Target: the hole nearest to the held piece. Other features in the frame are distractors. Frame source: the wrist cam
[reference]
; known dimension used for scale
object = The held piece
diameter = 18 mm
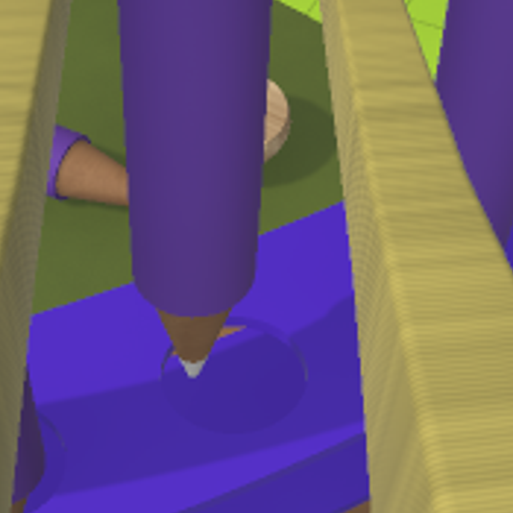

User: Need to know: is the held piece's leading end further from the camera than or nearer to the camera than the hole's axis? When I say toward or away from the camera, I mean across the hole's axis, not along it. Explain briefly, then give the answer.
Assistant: Bottom at (193, 372), hole at (234, 373)
Gap along the axis ≈ 4.0 mm
Pushed straight in, it lands at (192, 384)
Its miss has a component of 11.7 px nearer to the camera
Scale that way ≈ 4.78 px/mm
Offset = 11.7 / 4.78 = 2.4 mm
Final answer: nearer

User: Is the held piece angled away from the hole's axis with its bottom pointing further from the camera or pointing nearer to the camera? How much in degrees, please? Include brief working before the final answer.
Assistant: If it were straight, the held piece would be seen about 31° from end-on
It's seen about 31° from end-on
Its top leans 31 - 31 = 0°
Final answer: 0°

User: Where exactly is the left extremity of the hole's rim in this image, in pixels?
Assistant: (160, 371)

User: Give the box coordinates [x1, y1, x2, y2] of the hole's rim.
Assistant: [160, 316, 307, 433]

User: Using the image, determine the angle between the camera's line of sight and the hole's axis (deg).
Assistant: 31°

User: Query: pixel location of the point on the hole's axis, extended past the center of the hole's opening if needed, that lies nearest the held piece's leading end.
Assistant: (234, 361)
